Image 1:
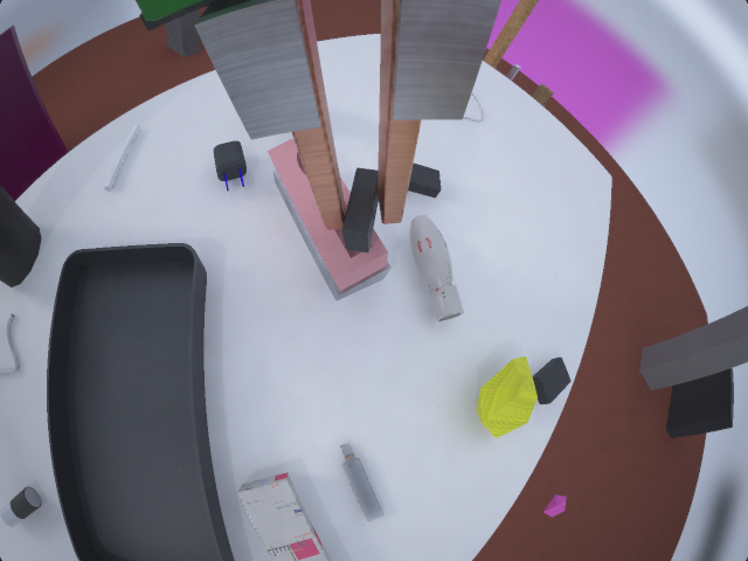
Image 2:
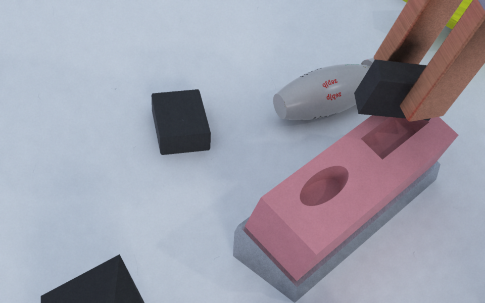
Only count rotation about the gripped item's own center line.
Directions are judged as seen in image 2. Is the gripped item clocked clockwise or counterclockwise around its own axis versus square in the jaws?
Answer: clockwise

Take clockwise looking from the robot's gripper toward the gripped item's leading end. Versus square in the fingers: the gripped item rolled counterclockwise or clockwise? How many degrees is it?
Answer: clockwise, 16°
